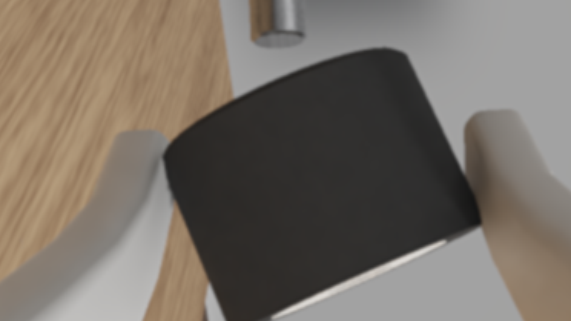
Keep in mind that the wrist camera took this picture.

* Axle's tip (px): (278, 41)
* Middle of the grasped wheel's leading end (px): (282, 106)
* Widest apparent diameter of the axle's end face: 56 px
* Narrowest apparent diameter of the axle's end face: 16 px
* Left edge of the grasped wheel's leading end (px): (158, 159)
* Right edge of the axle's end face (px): (306, 40)
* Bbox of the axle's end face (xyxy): [250, 33, 306, 49]
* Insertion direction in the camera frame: [-0.04, -0.97, 0.25]
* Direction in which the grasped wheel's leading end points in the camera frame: [-0.39, -0.89, 0.22]
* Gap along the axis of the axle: 8 mm
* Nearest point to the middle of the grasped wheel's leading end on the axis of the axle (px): (282, 110)
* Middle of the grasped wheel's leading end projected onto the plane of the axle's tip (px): (278, 36)

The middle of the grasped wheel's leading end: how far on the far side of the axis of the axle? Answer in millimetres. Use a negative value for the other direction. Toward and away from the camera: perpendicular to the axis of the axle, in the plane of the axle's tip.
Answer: -2

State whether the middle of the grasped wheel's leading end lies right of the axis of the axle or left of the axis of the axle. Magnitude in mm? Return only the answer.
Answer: 0 mm

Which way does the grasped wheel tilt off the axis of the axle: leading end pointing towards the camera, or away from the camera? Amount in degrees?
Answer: Towards, 1°

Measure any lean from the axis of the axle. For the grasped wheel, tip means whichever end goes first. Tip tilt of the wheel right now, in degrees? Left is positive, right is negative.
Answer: +21°

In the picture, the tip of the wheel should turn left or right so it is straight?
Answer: right
